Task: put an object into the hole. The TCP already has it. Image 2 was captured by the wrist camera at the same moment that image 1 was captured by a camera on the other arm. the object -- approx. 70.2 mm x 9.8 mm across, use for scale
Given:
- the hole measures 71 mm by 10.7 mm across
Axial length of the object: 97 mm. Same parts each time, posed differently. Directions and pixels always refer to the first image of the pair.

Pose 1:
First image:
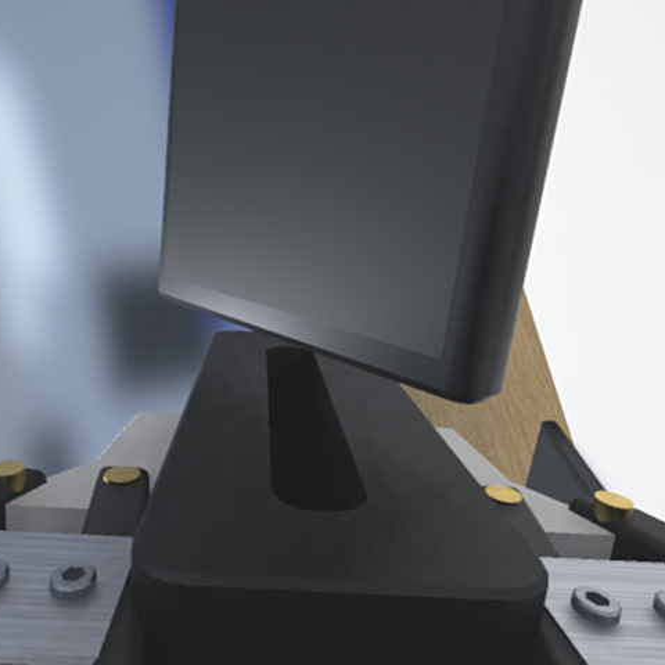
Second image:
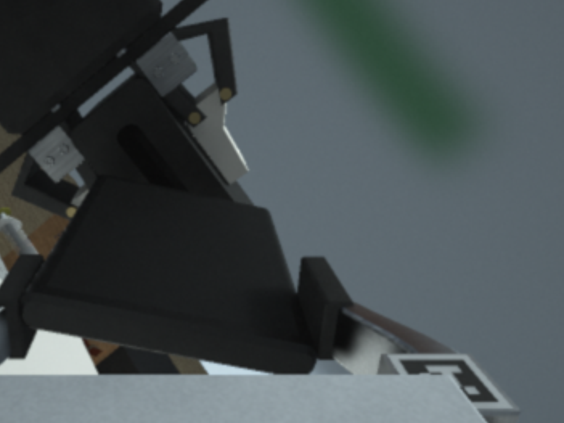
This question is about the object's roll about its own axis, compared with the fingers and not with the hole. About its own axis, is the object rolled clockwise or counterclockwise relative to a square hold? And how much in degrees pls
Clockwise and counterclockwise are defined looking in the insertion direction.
clockwise, 11°

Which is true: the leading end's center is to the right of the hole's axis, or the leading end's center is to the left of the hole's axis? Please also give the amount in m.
left, 0.0028 m

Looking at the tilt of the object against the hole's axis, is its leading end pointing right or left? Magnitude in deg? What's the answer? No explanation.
left, 2°
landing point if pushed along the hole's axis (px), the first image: (282, 396)
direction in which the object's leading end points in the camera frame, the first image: [-0.10, 0.97, 0.22]

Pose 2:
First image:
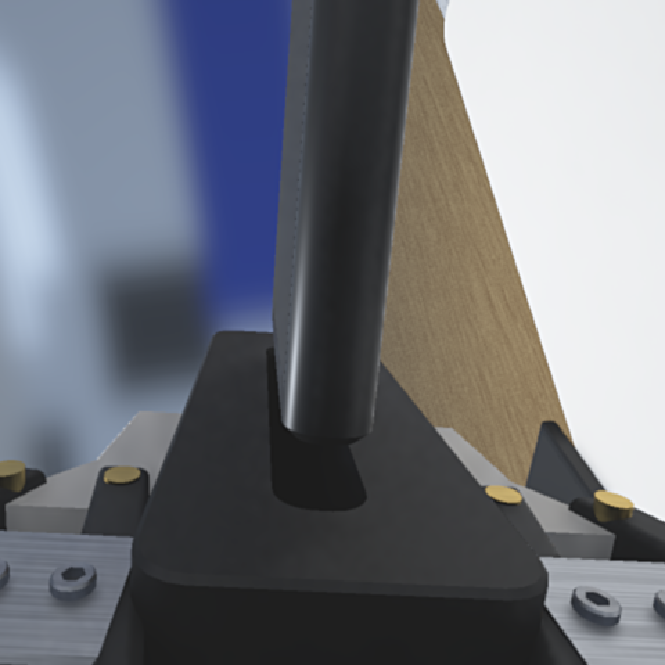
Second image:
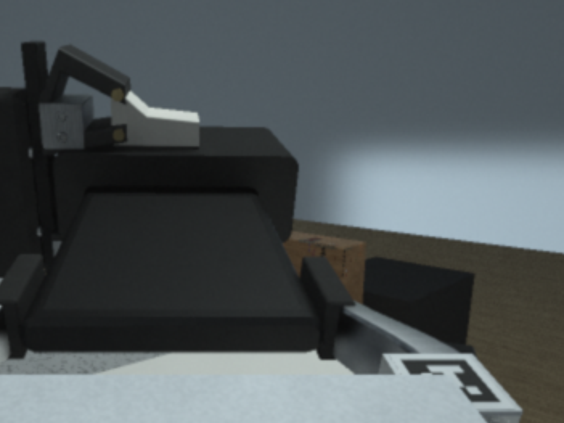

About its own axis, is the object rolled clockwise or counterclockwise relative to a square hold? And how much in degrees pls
0°

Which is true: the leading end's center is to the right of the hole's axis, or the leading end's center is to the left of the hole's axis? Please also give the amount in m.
right, 0.0002 m

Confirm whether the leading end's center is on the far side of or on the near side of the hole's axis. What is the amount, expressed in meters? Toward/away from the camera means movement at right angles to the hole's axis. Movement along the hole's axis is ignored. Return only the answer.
far side, 0.0003 m

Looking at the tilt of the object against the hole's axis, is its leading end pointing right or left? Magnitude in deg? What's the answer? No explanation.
0°
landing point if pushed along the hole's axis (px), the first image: (301, 397)
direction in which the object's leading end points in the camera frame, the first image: [-0.06, 0.98, 0.21]
